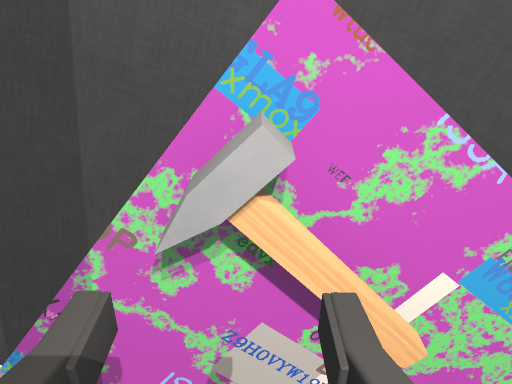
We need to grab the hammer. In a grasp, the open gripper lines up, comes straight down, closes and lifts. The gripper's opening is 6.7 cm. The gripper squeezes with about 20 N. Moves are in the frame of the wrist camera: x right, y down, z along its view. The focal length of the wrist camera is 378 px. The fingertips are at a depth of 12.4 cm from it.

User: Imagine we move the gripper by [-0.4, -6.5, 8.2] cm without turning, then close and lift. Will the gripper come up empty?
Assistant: Yes

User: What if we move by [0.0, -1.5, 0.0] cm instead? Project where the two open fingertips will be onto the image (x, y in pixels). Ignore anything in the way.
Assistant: [115, 265] and [319, 267]

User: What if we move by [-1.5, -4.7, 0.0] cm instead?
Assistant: [68, 167] and [273, 170]

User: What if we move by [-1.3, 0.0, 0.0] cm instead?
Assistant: [75, 310] and [280, 311]

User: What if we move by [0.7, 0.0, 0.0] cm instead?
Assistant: [135, 310] and [340, 311]

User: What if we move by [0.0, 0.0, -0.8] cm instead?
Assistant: [105, 318] and [323, 319]

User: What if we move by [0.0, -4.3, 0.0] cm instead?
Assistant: [114, 178] and [319, 180]
